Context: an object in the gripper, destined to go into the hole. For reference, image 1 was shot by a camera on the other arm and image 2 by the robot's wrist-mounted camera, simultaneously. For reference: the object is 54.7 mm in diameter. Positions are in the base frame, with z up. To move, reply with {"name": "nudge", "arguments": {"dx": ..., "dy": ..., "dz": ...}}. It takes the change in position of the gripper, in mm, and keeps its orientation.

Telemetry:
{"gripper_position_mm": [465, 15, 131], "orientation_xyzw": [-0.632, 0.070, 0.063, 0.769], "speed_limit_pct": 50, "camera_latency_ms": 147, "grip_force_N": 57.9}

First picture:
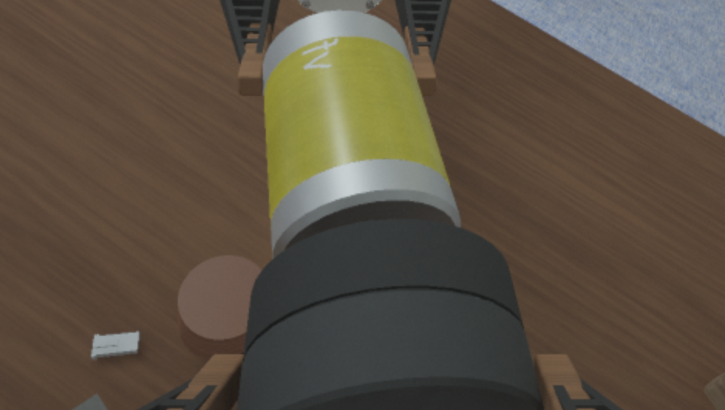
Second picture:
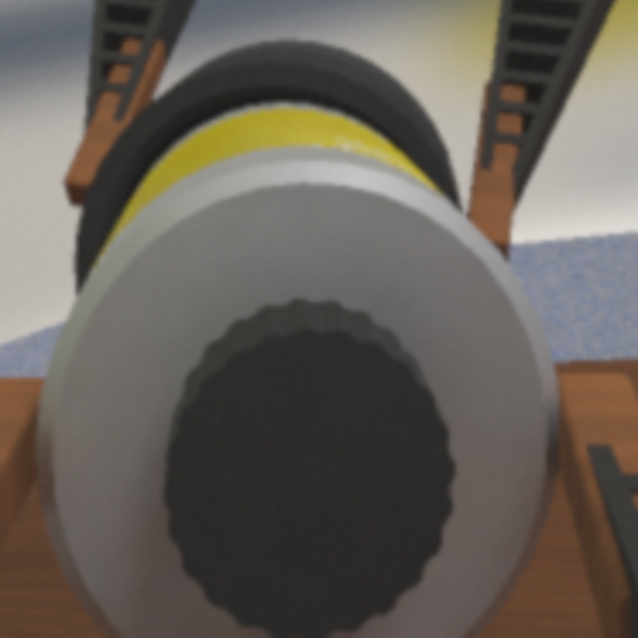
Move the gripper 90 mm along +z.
{"name": "nudge", "arguments": {"dx": 0, "dy": 0, "dz": 90}}
